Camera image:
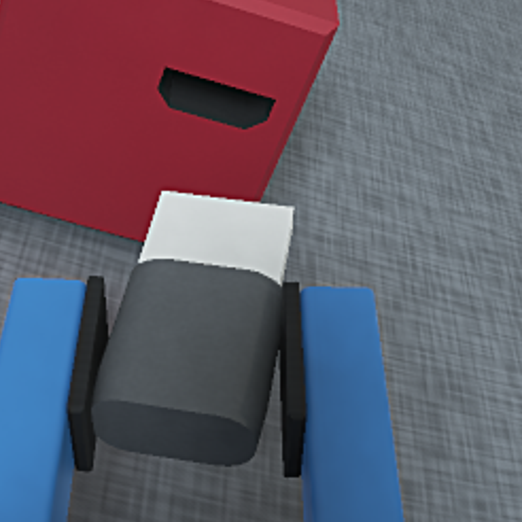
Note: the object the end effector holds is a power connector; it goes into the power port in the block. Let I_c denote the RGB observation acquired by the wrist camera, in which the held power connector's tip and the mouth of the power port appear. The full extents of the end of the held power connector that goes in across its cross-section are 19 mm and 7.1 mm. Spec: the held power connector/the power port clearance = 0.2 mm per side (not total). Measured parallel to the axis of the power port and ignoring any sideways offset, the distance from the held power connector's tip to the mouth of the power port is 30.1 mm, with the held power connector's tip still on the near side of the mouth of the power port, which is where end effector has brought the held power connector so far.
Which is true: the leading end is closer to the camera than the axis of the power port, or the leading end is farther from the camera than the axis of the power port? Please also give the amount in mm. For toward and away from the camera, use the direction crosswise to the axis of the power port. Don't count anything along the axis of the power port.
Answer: Farther, 0.1 mm
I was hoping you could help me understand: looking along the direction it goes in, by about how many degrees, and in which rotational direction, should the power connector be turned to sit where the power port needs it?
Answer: 17° clockwise
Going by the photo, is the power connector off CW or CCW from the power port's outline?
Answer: It's off 17° CCW.
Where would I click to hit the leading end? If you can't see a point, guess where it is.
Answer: (227, 216)
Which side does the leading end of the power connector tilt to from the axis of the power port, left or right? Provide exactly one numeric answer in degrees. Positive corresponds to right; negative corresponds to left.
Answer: 9
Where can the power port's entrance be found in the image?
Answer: (213, 101)
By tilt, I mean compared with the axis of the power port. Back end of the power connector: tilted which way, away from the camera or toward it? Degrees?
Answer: Away from the camera, 4°
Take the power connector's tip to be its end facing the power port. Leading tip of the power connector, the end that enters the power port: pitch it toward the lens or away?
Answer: Away
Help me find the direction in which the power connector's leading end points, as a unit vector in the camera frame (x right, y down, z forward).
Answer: [0.13, -0.54, 0.83]
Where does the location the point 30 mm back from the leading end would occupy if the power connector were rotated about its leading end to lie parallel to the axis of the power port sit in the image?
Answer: (224, 369)
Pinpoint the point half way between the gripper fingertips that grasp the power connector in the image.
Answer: (193, 311)
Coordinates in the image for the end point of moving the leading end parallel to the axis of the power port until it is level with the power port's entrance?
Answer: (230, 102)
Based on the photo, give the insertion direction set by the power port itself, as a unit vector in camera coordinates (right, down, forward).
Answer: [-0.03, -0.50, 0.87]
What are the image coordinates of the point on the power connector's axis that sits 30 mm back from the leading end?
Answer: (186, 376)
